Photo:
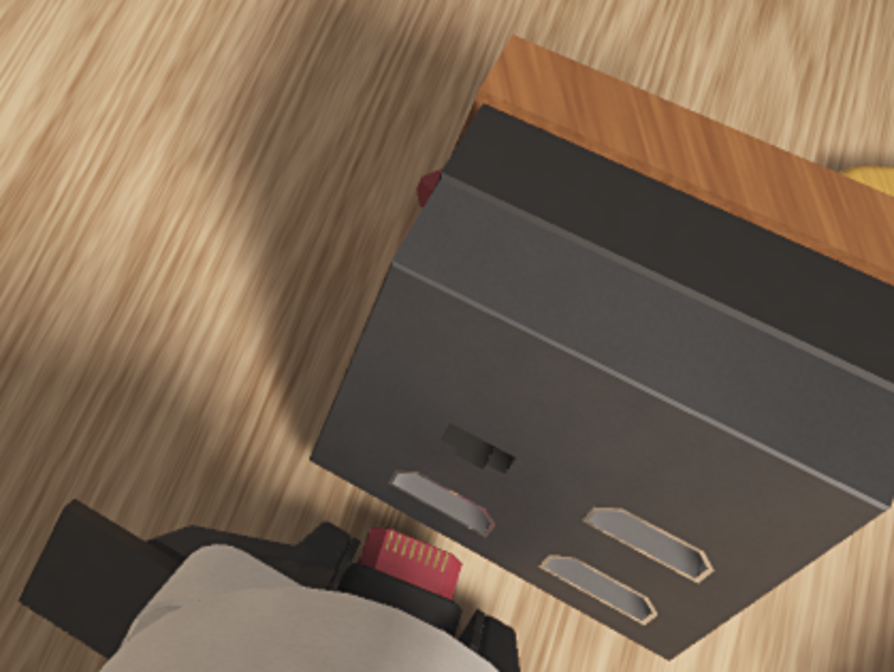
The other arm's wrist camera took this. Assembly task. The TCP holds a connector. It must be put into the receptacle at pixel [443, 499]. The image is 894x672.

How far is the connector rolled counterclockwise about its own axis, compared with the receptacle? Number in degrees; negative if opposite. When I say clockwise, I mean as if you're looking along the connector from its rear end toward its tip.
-1
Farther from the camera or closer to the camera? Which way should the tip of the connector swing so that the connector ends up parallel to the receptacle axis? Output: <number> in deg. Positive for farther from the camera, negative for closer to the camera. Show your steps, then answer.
If it were straight, the connector would be seen about 65° from end-on
It's seen about 73° from end-on
Its rear end leans 73 - 65 = 8° farther from the camera, so its tip points closer to the camera
So: 8
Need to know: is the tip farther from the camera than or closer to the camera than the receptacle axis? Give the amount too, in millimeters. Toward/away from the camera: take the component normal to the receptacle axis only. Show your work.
Tip at (416, 545), receptacle at (443, 499)
Gap along the axis ≈ 5.7 mm
Pushed straight in, it lands at (429, 521)
Its miss has a component of 25.5 px farther from the camera
Scale that way ≈ 2.35 px/mm
Offset = 25.5 / 2.35 = 10.9 mm
So: 10.9 mm farther
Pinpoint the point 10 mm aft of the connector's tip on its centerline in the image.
(400, 593)
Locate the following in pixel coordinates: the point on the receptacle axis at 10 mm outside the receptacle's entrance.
(420, 543)
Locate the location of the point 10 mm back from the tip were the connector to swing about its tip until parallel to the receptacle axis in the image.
(393, 587)
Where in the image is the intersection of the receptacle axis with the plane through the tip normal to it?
(430, 524)
